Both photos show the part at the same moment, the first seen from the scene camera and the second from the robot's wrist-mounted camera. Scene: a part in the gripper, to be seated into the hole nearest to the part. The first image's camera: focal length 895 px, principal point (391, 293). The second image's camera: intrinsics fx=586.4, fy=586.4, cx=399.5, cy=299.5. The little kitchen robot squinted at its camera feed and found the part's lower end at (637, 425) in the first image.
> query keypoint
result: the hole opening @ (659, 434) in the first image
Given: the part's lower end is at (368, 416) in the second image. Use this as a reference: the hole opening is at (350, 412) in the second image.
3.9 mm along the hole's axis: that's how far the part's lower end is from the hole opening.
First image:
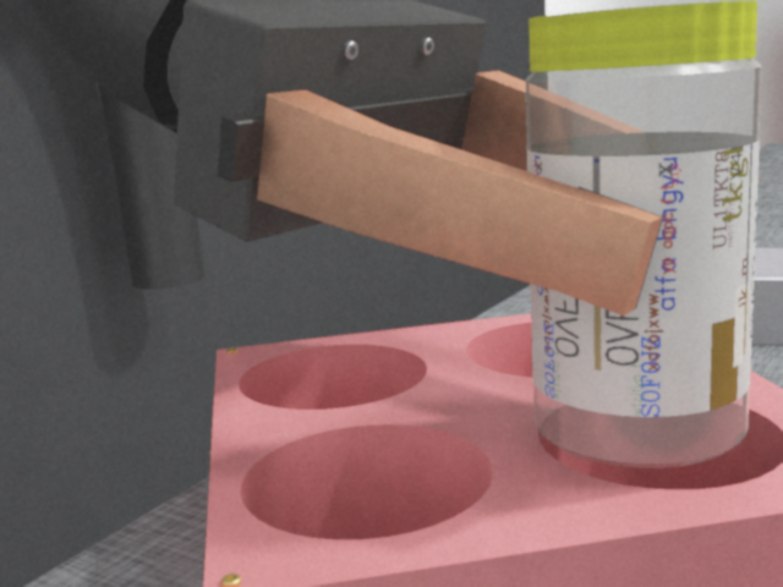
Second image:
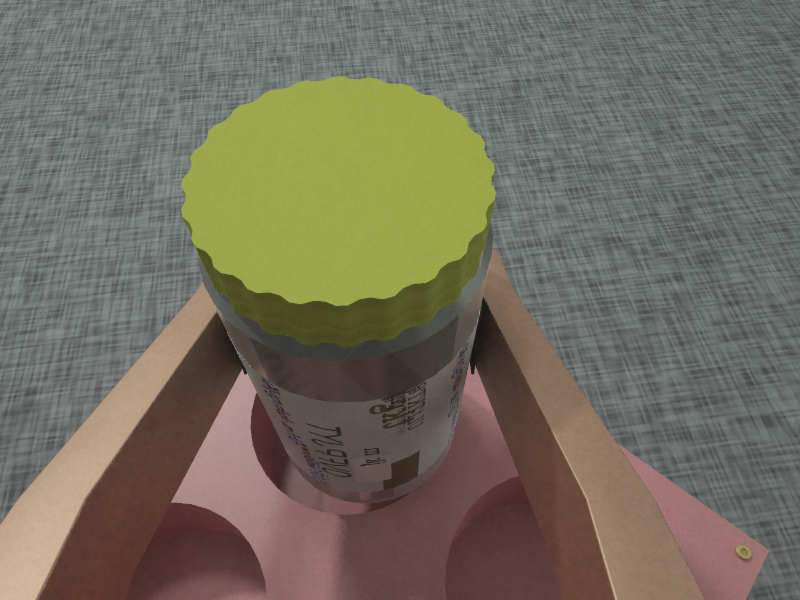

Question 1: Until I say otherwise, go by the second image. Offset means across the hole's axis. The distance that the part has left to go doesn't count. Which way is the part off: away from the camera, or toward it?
toward

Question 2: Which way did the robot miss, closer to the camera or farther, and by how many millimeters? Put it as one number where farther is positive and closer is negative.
-4.3 mm

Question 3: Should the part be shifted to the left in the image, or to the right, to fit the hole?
It should be shifted to the left.
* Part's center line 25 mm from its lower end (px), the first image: (638, 333)
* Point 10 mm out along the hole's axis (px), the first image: (659, 398)
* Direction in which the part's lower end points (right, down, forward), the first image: [0.06, 0.97, 0.25]
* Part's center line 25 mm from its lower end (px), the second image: (364, 382)
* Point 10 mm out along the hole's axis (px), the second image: (348, 399)
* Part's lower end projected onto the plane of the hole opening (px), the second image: (369, 421)
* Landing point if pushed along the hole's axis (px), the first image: (637, 439)

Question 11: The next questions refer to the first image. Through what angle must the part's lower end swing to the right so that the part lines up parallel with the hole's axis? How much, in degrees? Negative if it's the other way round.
0.1

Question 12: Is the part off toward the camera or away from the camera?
toward the camera
